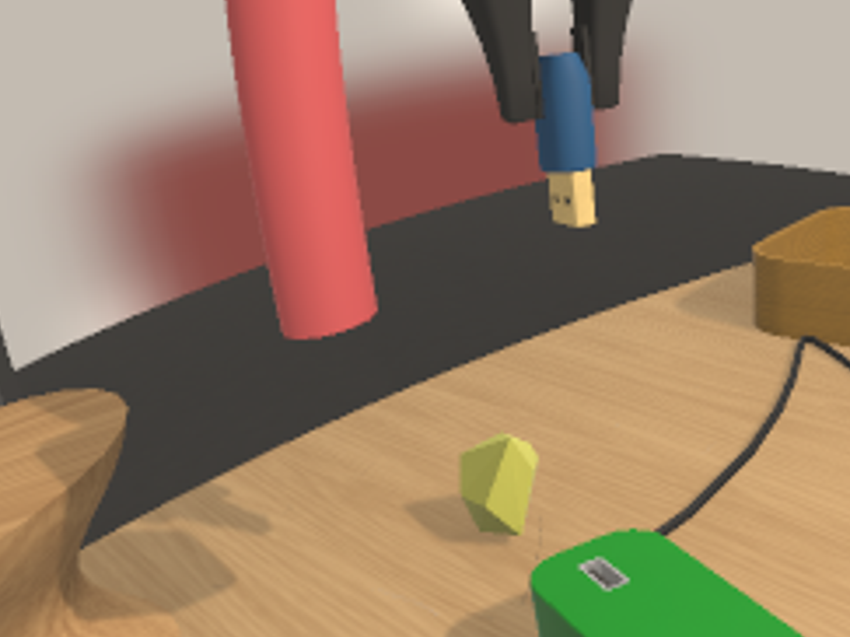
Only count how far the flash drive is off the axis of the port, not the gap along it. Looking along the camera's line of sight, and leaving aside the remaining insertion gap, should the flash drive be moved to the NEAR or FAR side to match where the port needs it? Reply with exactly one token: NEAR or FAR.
NEAR
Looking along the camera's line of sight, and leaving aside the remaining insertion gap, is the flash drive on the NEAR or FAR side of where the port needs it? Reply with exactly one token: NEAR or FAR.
FAR
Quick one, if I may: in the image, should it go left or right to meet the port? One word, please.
left
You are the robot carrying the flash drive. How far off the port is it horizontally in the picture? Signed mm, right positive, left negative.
+1.6 mm
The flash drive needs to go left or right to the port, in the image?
Left
